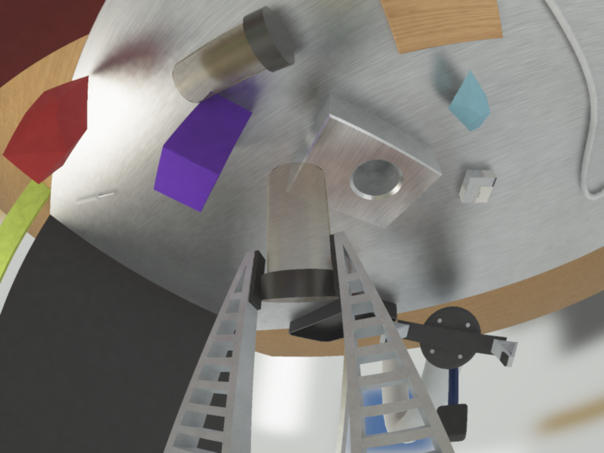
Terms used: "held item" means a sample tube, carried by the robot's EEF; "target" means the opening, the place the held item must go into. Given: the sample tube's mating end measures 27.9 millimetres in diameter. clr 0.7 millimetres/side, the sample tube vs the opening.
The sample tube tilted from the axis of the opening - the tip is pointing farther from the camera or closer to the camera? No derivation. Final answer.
Closer
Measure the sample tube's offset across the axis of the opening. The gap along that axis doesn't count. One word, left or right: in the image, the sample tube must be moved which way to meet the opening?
right
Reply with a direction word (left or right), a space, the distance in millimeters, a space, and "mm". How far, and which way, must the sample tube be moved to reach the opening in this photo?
right 43.2 mm
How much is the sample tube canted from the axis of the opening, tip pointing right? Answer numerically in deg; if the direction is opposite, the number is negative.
-6
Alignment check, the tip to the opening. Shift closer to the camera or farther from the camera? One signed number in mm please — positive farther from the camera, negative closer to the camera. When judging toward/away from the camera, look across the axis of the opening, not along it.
24.0
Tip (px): (296, 176)
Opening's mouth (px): (376, 181)
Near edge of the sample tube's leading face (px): (293, 162)
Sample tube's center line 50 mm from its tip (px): (301, 281)
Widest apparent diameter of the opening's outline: 47 px
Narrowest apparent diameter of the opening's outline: 36 px
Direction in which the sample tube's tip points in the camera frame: [-0.04, -0.94, 0.35]
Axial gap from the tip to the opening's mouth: 23.9 mm
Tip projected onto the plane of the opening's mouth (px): (301, 148)
